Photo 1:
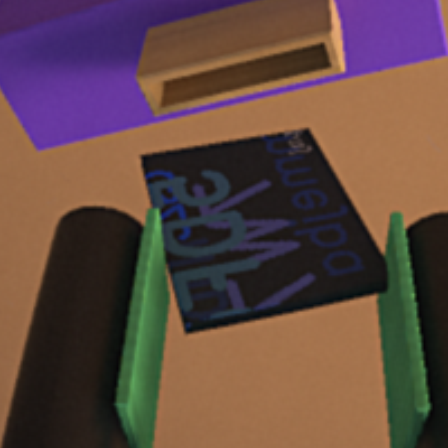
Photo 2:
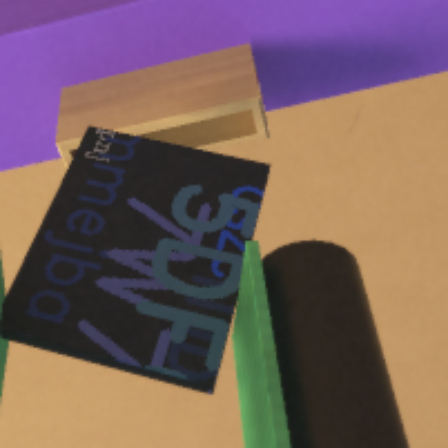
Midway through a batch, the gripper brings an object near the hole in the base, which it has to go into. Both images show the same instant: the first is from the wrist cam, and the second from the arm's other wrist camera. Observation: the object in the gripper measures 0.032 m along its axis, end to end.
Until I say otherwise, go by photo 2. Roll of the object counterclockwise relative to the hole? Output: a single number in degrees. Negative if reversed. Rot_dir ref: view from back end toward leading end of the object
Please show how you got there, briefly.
Across its leading end, its midline runs from x=89, y=130 to x=270, y=169
Matched to the hole, that would run from x=94, y=150 to x=269, y=148
So it's rolled about 17° clockwise
So: -17

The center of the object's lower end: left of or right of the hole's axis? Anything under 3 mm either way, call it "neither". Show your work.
Leading end at x=177, y=149, hole at x=162, y=142
Gap along the axis ≈ 8.6 mm
Pushed straight in, it lands at x=175, y=109
Its miss has a component of 14.4 px right
Scale that way ≈ 7.21 px/mm
Offset = 14.4 / 7.21 = 2.0 mm
So: neither

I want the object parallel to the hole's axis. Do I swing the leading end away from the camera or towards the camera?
Away

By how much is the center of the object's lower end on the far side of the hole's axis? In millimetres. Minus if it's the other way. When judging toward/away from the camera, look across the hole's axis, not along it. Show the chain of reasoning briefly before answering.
Photo 2: leading end at x=177, y=149, hole at x=162, y=142
Photo 1: leading end at x=226, y=146, hole at x=238, y=76
Let g be the gap along the axis, d the offset away from photo 2's camera, and s the offset to the right in photo 2
s ≈ 2.0 mm
In photo 2 it looks 1.0 mm out along the axis: 0.63 g + 0.78 d - 0.01 s = 1.0
In photo 1 it looks 9.8 mm out along the axis: 0.58 g - 0.8 d + 0.14 s = 9.8
Solving: g = 8.6 mm, d = -5.7 mm
So: -5.7

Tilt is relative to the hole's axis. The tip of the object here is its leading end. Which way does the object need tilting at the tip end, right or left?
Left

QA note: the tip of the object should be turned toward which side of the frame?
Left
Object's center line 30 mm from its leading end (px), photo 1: x=288, y=295
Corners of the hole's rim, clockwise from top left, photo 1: x=148, y=85, x=324, y=42, x=332, y=67, x=159, y=108
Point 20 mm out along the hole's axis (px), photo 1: x=231, y=170
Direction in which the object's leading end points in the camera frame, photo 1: [-0.29, -0.53, 0.79]
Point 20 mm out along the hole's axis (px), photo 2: x=167, y=244
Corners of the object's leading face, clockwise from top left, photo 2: x=89, y=124, x=271, y=163, x=269, y=174, x=89, y=136
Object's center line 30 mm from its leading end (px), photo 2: x=106, y=344
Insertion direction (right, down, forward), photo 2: [-0.01, -0.65, 0.76]
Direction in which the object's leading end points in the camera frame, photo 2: [0.28, -0.69, 0.67]
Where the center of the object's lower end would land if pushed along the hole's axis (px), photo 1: x=229, y=108

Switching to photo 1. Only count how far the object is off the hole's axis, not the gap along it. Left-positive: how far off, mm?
1.0 mm

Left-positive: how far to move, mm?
-1.0 mm
